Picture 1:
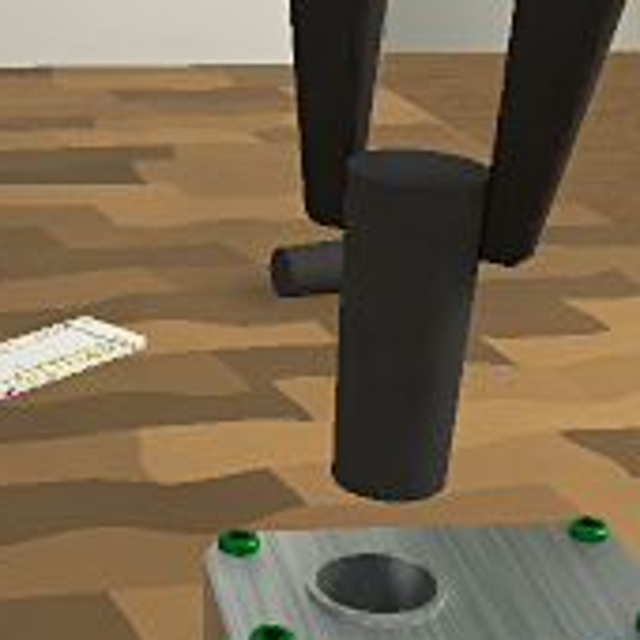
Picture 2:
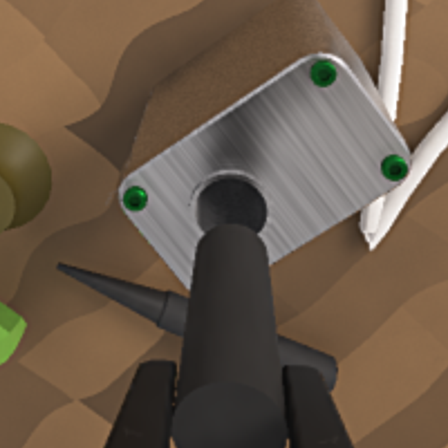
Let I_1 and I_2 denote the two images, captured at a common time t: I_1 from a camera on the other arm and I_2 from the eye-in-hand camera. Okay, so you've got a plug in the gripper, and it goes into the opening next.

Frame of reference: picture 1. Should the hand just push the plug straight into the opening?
Yes. It's lined up and straight, so slide it straight in.
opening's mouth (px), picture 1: [376, 582]
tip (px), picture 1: [388, 477]
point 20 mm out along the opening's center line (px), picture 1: [389, 456]
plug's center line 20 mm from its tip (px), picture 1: [402, 338]
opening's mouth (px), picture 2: [230, 211]
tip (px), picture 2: [231, 256]
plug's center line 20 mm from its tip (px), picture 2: [230, 325]
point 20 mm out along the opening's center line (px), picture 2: [230, 265]
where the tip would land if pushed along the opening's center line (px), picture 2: [232, 211]
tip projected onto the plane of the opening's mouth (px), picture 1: [378, 583]
